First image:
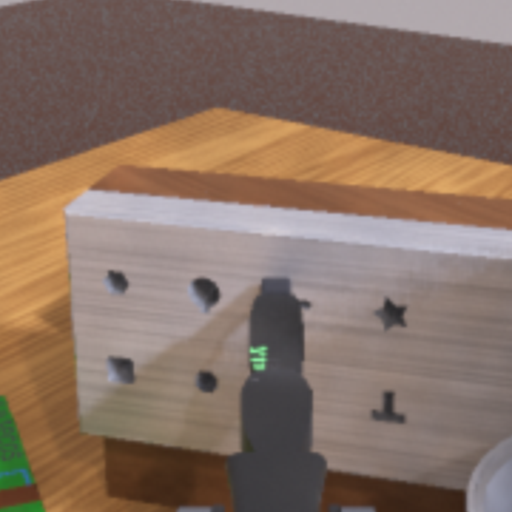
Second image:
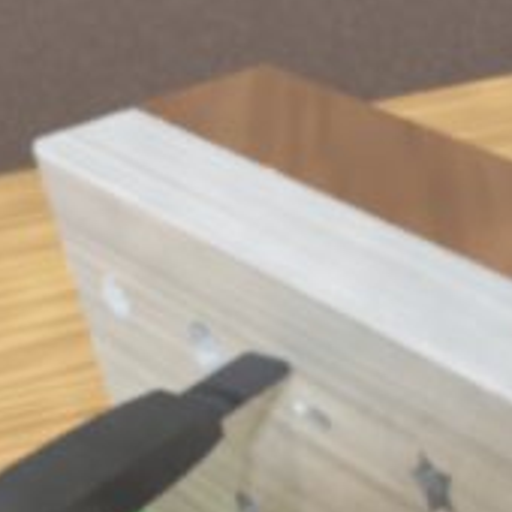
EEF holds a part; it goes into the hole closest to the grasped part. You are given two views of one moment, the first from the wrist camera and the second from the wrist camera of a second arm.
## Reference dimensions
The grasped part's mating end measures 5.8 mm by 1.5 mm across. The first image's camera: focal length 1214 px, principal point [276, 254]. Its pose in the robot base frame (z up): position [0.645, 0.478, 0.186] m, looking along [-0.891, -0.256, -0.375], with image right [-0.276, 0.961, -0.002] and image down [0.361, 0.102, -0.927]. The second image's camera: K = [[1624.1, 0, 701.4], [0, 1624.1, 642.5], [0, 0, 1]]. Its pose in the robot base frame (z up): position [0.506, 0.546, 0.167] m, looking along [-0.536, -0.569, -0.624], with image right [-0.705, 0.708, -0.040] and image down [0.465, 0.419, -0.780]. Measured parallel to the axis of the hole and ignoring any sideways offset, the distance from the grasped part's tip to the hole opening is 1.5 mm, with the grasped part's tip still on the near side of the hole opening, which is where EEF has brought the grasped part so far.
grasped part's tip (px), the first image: [276, 281]
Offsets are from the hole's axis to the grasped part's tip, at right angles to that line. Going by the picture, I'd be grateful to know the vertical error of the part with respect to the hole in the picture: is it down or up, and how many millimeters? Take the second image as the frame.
Up, 6 mm
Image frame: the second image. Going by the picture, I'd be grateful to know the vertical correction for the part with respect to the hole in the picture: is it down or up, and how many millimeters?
Down, 6 mm
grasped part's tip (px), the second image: [268, 362]
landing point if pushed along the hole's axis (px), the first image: [278, 278]
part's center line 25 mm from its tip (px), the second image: [68, 493]
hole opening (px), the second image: [312, 414]
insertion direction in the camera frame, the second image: [0.71, -0.46, 0.54]
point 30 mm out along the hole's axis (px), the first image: [249, 373]
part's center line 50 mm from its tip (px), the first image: [276, 407]
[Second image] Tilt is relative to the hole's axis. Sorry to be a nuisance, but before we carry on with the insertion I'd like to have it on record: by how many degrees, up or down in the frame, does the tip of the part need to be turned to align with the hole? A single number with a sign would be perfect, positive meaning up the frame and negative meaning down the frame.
-7.6°
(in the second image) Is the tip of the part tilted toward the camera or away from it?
away
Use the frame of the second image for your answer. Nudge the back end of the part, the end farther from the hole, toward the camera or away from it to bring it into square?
Away from it
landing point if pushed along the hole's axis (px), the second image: [281, 356]
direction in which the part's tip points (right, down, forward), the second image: [0.48, -0.55, 0.68]
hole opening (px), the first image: [295, 303]
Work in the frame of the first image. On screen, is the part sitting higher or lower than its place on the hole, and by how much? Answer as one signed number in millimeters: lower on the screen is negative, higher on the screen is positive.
+5 mm
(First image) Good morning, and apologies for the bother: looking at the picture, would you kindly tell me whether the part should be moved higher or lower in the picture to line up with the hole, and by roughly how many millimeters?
Lower, by 5 mm
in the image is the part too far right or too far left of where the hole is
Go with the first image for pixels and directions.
too far left
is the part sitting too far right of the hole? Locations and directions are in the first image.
no
